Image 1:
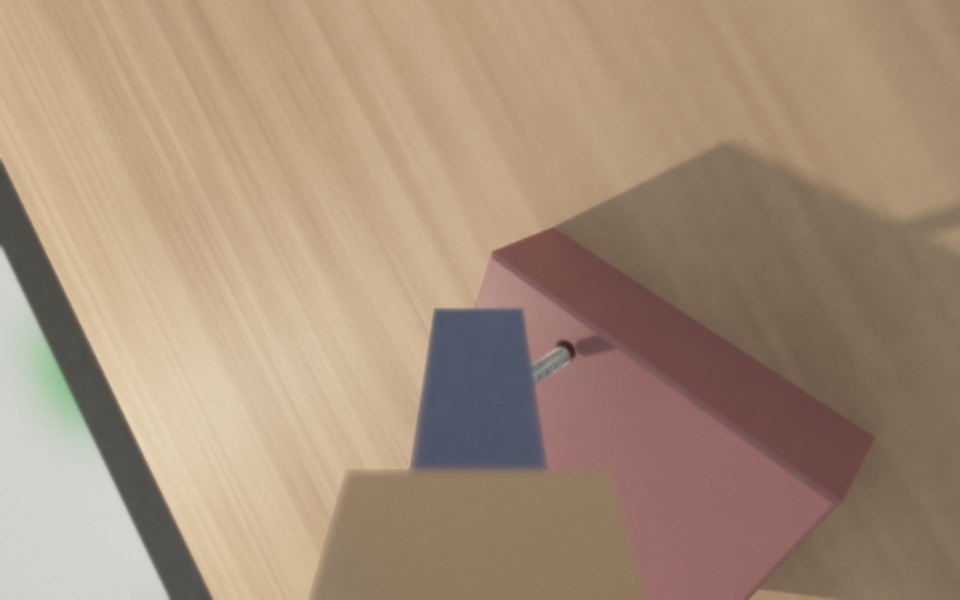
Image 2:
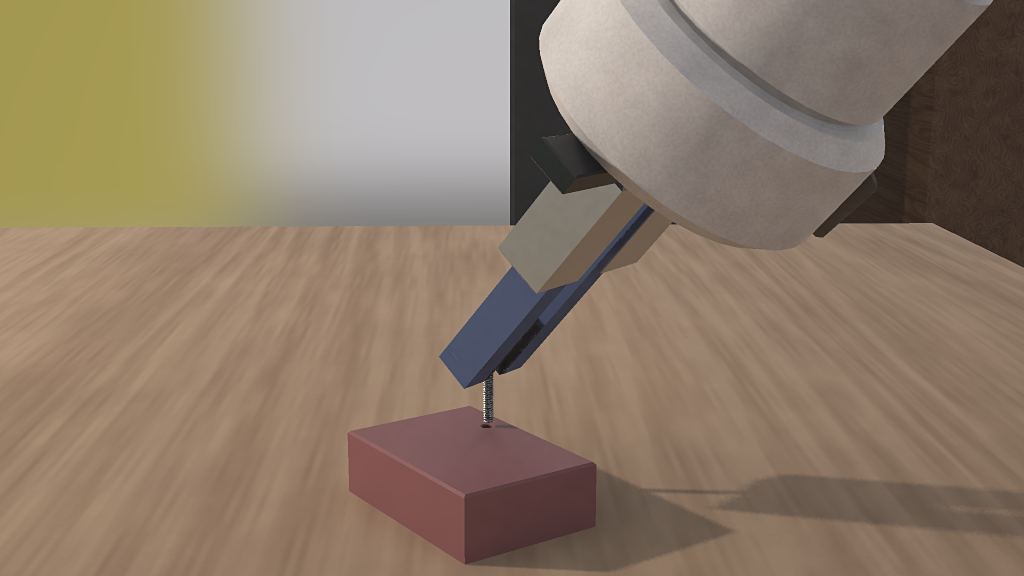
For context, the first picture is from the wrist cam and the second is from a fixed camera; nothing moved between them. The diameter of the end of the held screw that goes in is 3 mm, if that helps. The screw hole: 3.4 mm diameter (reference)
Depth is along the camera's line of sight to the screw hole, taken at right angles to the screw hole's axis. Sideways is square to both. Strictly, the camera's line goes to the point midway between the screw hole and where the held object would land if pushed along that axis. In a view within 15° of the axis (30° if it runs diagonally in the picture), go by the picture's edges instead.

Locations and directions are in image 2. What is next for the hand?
It's lined up and straight, so slide it straight in.

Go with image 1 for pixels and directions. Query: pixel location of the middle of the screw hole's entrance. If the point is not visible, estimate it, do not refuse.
(565, 350)

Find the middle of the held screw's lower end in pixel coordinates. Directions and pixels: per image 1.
(563, 355)

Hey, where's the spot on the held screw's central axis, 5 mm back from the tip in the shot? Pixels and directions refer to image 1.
(544, 367)

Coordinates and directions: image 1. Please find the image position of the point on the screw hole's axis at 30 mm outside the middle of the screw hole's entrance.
(434, 435)

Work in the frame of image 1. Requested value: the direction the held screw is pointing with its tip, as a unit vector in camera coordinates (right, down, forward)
[0.66, -0.30, 0.69]

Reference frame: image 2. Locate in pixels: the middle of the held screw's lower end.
(488, 421)

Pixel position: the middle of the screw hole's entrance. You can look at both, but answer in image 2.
(487, 425)

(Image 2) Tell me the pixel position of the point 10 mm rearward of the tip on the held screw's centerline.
(488, 388)

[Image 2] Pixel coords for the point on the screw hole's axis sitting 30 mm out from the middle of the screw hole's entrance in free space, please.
(486, 325)

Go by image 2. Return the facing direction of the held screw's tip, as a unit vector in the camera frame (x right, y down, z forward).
[0.00, 0.98, 0.22]

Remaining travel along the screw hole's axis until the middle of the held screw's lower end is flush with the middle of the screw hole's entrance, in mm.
1.5 mm

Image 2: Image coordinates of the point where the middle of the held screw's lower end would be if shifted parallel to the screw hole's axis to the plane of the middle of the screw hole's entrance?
(488, 426)

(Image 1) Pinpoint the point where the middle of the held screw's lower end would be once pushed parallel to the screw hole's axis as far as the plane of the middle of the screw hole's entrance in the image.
(568, 351)
